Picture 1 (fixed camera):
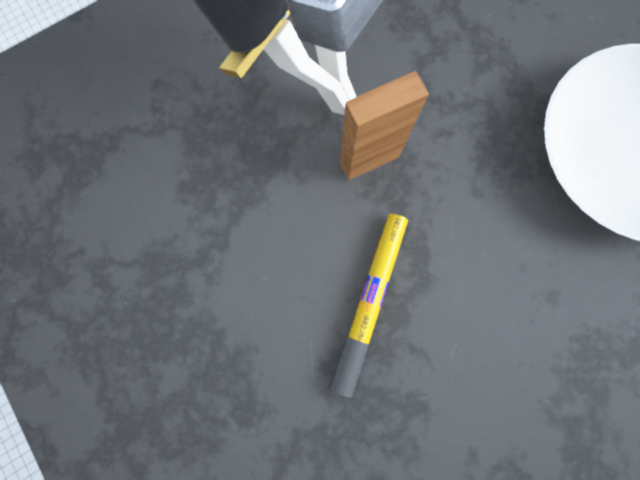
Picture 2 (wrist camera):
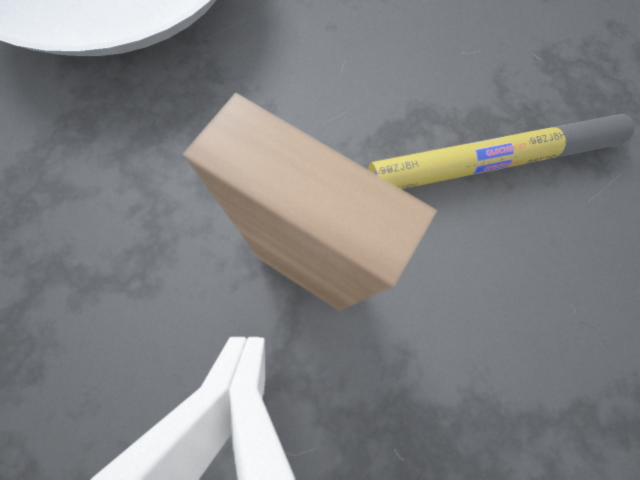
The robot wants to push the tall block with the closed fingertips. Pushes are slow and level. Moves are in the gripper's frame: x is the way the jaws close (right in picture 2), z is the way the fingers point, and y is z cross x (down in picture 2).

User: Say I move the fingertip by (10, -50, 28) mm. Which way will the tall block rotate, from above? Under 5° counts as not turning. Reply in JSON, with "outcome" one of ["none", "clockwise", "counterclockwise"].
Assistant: {"outcome": "clockwise"}

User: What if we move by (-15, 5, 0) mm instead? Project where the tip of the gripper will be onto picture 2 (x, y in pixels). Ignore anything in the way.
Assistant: (210, 367)
